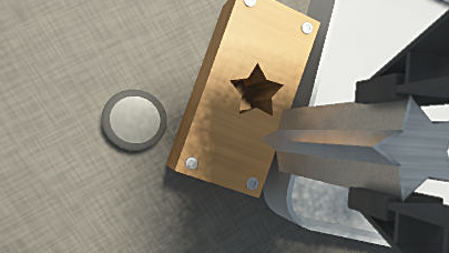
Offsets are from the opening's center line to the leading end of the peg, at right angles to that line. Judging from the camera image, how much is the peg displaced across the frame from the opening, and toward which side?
6 mm toward the right
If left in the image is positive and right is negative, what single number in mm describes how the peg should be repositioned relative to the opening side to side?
+6 mm
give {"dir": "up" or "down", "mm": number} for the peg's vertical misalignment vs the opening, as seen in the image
{"dir": "down", "mm": 22}
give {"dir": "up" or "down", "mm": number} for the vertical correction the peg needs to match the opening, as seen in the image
{"dir": "up", "mm": 22}
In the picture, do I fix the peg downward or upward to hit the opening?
Fix it upward in the picture.
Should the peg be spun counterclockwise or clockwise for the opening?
Clockwise
